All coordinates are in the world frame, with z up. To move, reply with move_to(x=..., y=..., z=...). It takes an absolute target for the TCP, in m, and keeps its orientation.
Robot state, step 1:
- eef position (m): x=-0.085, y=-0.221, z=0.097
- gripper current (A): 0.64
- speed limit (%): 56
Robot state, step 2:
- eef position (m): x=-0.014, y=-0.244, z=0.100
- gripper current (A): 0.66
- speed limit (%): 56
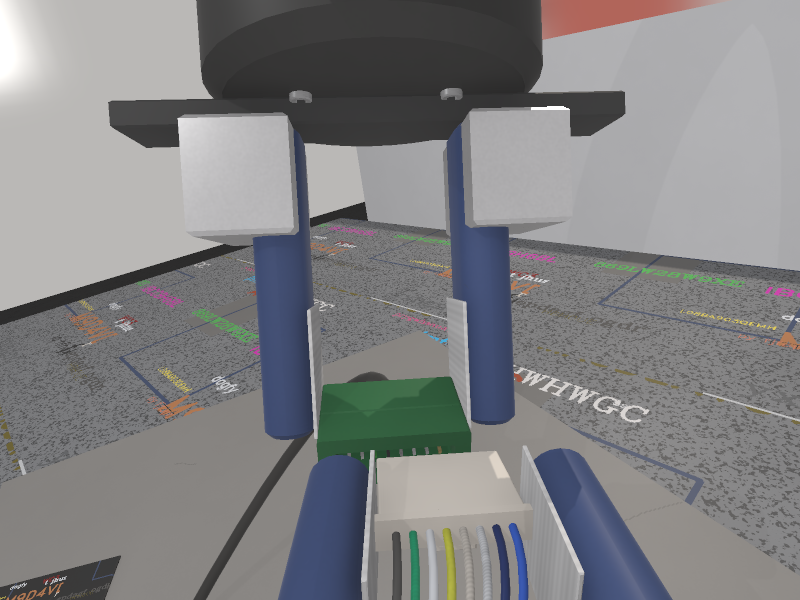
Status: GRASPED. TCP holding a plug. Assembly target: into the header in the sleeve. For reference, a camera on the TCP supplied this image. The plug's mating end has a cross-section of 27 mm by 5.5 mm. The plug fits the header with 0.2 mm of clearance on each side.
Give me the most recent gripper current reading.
0.66 A

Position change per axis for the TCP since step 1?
x=0.071, y=-0.023, z=0.003

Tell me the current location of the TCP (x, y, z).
x=-0.014, y=-0.244, z=0.100

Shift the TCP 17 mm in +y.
move_to(x=-0.014, y=-0.227, z=0.100)
